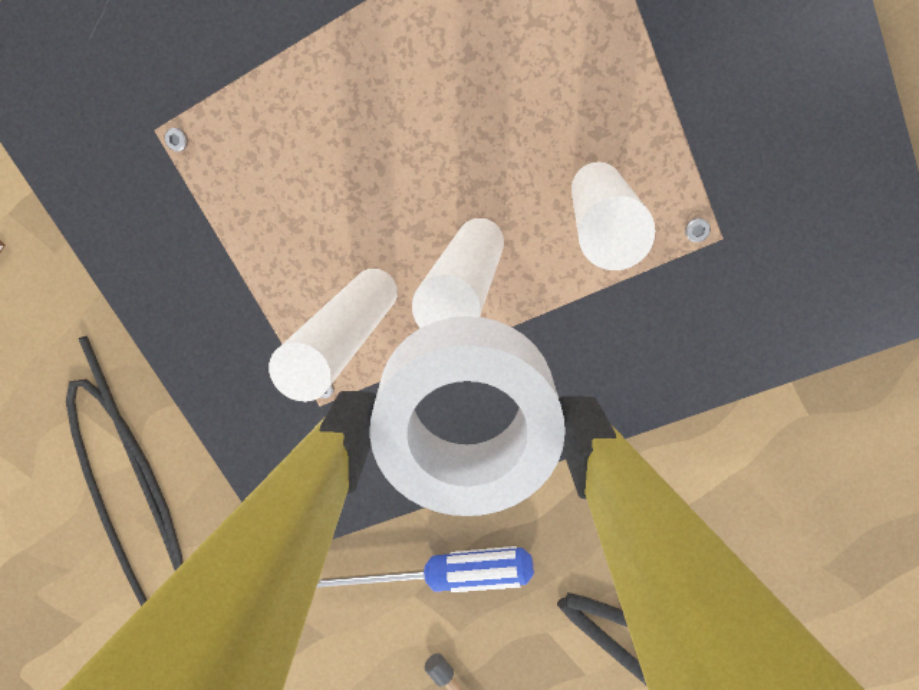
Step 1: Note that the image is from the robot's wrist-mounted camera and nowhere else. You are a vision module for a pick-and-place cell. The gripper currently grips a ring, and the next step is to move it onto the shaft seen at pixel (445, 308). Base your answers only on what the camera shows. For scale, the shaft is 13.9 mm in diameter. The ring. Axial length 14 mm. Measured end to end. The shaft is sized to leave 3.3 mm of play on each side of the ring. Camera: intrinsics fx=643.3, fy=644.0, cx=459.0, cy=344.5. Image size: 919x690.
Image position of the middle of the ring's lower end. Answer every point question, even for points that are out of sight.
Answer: [466, 397]
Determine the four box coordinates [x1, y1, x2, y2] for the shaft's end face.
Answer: [412, 275, 480, 340]
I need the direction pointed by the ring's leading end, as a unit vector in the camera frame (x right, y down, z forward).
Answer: [0.00, -0.38, 0.92]
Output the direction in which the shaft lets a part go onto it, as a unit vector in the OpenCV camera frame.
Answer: [0.14, -0.36, 0.92]
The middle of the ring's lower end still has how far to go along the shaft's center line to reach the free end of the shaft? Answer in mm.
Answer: 12.6 mm
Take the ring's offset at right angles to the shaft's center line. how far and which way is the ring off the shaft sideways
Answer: 10.1 mm right
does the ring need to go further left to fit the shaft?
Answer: yes
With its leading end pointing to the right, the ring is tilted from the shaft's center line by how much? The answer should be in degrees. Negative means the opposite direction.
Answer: -7.7
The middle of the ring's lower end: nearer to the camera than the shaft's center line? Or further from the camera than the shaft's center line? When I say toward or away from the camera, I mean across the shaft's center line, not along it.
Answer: further
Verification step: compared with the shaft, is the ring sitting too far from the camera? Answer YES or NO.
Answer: YES
